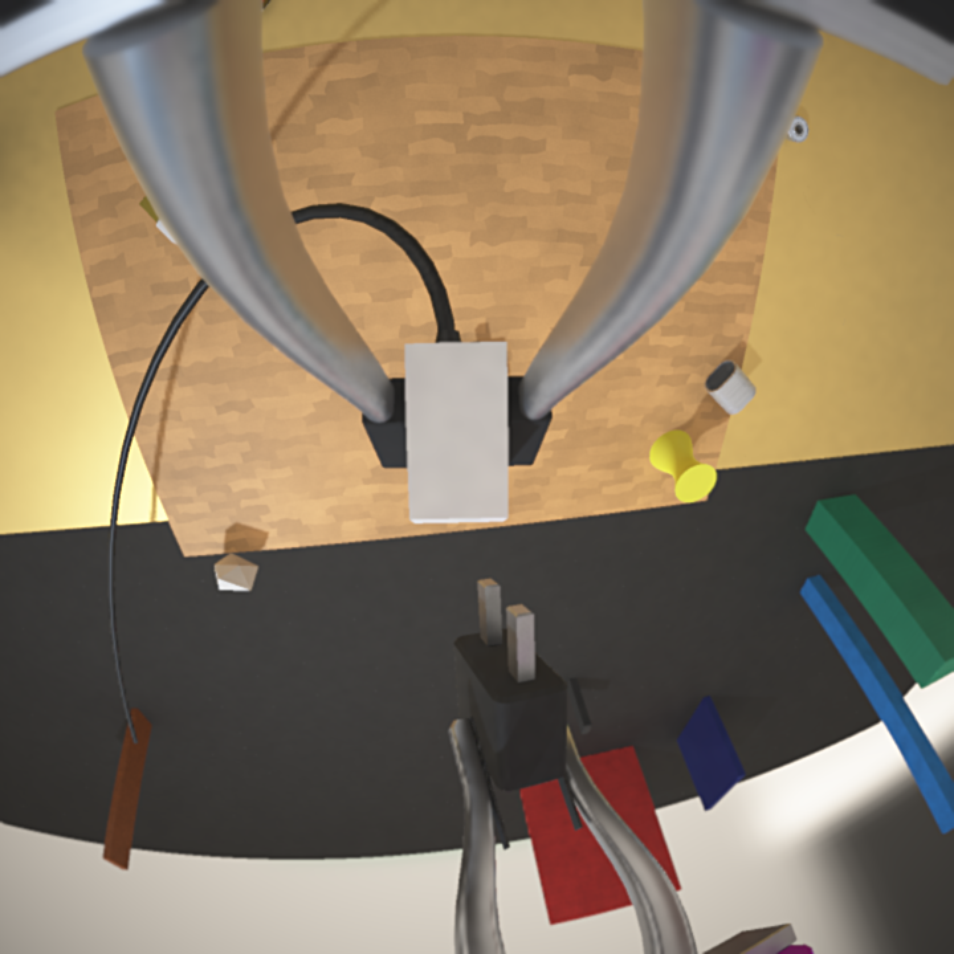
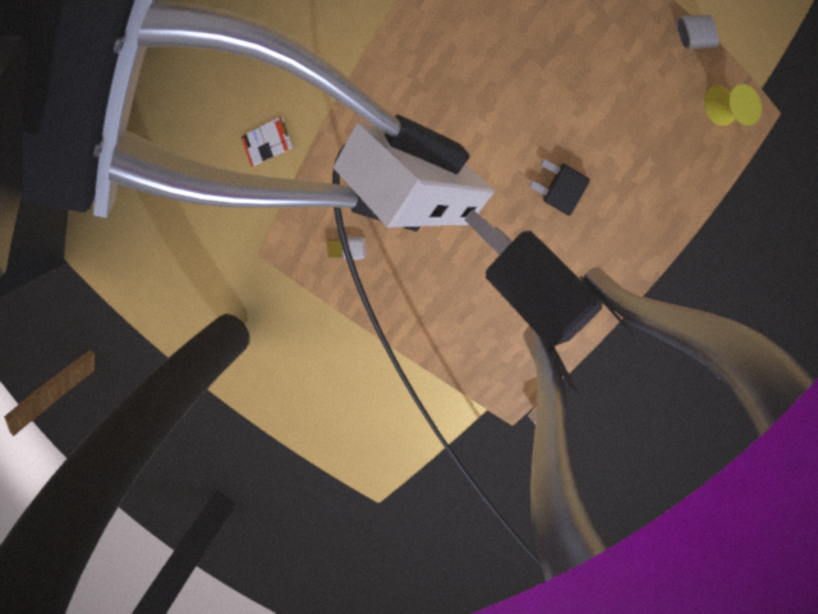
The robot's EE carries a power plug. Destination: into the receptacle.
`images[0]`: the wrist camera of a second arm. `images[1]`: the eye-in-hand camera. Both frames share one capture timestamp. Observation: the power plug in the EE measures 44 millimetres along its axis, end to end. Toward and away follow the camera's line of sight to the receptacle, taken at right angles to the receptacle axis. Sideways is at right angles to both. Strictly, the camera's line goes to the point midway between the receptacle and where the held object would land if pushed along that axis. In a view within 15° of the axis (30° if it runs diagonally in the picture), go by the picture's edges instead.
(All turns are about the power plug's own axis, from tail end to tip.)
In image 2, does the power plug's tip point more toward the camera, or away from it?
Away
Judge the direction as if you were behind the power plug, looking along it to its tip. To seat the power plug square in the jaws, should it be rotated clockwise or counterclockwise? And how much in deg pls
Clockwise, 1.2 degrees
